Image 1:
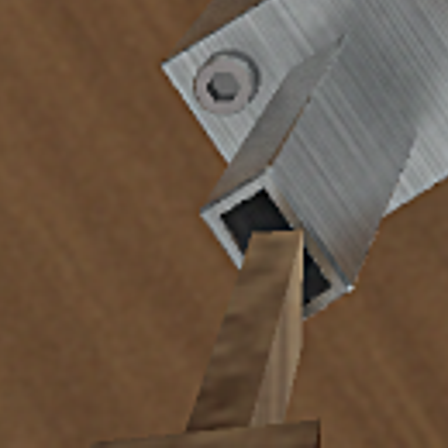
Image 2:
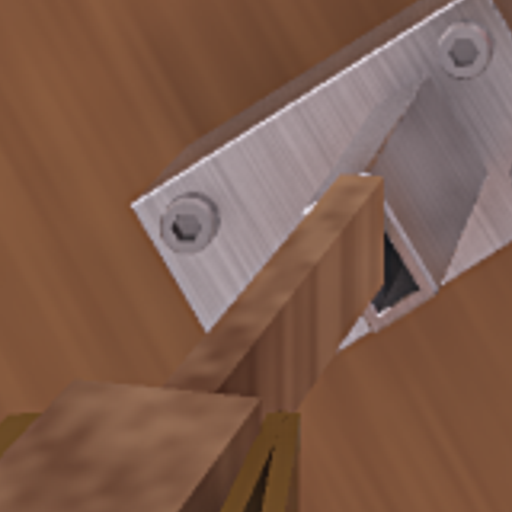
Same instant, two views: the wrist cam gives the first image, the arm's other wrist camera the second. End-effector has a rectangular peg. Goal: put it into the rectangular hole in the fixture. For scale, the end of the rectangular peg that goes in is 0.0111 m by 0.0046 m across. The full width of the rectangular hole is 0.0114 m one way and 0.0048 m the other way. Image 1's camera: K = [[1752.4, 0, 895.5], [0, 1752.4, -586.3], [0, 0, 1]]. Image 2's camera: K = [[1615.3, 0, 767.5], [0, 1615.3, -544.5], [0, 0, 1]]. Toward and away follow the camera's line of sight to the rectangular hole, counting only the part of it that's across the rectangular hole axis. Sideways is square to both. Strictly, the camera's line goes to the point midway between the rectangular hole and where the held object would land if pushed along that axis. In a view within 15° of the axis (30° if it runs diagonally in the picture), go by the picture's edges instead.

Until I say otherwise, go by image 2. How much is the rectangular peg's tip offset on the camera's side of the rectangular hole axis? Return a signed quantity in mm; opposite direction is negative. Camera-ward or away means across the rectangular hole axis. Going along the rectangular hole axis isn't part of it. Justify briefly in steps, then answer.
Image 2: tip at (363, 226), rectangular hole at (369, 253)
Image 1: tip at (277, 289), rectangular hole at (275, 252)
Let g be the gap along the axis, d the offset away from image 2's camera, and s the offset to the right in image 2
s ≈ -1.9 mm
In image 2 it looks -1.9 mm out along the axis: 0.44 g + 0.9 d + 0.01 s = -1.9
In image 1 it looks 2.7 mm out along the axis: 0.52 g - 0.86 d - 0.02 s = 2.7
Solving: g = 0.9 mm, d = -2.5 mm
Final answer: 2.5
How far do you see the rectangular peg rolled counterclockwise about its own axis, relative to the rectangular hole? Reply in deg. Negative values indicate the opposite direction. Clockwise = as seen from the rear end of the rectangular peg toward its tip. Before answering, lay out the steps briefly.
Across its tip, its midline runs from (346, 225) to (381, 227)
Matched to the rectangular hole, that would run from (349, 234) to (378, 218)
So it's rolled about 33° clockwise
Final answer: -33
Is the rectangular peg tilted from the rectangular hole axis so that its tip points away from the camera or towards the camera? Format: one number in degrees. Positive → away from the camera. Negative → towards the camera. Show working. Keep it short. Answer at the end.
If it were straight, the rectangular peg would be seen about 25° from end-on
It's seen about 34° from end-on
Its rear end leans 34 - 25 = 9° away from the camera, so its tip points towards the camera
Final answer: -9
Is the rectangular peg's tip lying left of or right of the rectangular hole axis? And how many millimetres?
left, 1.9 mm
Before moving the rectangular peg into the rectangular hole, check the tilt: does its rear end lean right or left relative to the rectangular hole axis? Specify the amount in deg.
left, 5°
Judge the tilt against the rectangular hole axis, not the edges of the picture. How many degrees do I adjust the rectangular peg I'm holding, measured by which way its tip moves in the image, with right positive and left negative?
-5°
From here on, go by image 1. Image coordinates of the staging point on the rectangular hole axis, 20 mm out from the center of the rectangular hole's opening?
(207, 380)
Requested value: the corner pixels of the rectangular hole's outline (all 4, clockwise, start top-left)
(219, 217), (263, 189), (330, 286), (286, 314)
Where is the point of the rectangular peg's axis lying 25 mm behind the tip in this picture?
(236, 430)
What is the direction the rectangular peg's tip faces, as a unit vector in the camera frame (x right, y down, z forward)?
[-0.22, 0.03, 0.98]
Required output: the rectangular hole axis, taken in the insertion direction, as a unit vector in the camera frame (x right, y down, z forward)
[-0.07, -0.05, 1.00]
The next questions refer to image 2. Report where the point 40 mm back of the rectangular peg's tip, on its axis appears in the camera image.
(165, 487)
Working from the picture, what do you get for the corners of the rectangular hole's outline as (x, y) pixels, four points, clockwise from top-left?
(320, 218), (361, 193), (418, 289), (377, 314)
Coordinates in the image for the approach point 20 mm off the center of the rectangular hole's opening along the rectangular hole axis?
(316, 351)
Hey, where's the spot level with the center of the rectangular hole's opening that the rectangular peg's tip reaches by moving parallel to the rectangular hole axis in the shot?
(365, 222)
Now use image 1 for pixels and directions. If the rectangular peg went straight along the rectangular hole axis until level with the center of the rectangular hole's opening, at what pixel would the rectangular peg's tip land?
(279, 284)
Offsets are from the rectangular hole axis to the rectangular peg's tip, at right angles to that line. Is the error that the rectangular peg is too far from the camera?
Yes
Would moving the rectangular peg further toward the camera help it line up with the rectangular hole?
Yes
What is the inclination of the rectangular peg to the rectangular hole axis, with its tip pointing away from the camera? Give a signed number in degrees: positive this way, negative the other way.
8
